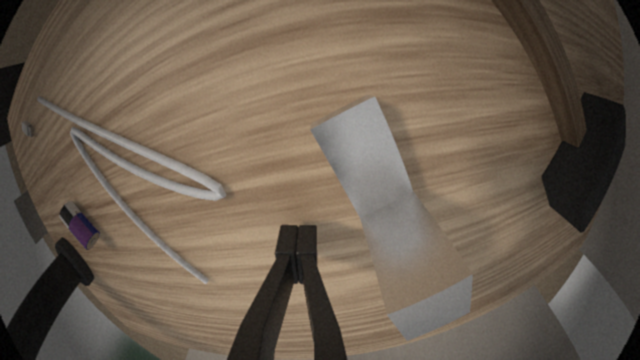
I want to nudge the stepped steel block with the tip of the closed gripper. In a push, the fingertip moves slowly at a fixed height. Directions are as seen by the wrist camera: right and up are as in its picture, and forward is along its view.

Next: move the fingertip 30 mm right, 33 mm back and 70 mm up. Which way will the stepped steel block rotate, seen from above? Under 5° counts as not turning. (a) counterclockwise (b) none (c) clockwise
c

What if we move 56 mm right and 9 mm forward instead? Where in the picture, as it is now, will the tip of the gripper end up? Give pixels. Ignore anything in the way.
[387, 235]

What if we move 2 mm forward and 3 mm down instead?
[300, 246]
